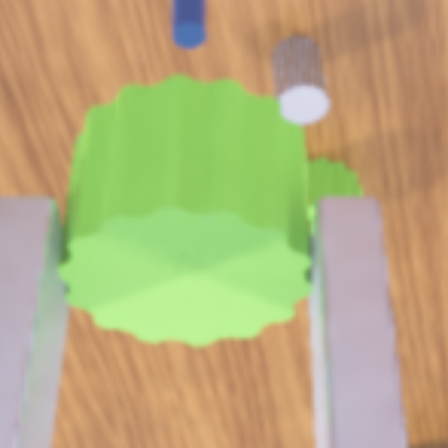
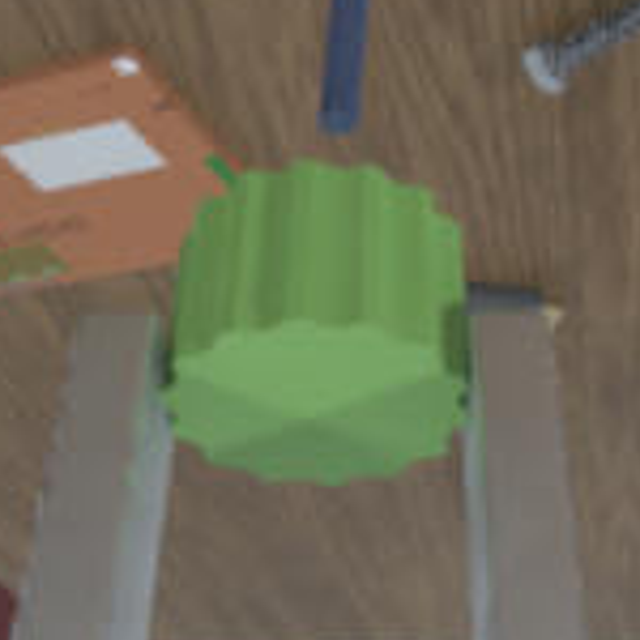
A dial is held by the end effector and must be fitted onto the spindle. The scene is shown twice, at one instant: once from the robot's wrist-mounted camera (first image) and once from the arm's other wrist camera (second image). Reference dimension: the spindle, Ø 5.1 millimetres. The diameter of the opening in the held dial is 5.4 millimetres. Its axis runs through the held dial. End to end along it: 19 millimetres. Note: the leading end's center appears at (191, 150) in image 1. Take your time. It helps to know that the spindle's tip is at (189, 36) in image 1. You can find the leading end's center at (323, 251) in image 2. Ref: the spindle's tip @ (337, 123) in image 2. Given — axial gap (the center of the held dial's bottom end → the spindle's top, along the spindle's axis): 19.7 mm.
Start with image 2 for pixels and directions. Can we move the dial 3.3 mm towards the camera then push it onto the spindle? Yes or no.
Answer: No. That move goes the wrong way. Tilt the dial's rear end 3 degrees left and 7 degrees away from the camera, pivoting on its leading end. Move the dial 3.3 mm away from the camera. Then slide it straight on.
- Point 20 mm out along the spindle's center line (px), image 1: (191, 135)
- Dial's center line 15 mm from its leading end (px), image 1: (187, 251)
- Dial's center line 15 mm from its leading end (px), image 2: (317, 372)
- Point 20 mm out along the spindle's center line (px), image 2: (323, 268)
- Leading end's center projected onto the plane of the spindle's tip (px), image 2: (337, 107)
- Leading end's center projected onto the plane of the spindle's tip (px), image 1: (190, 52)
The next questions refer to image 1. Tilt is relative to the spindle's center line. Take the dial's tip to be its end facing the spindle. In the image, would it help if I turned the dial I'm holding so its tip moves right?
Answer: No
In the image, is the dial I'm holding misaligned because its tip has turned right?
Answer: Yes
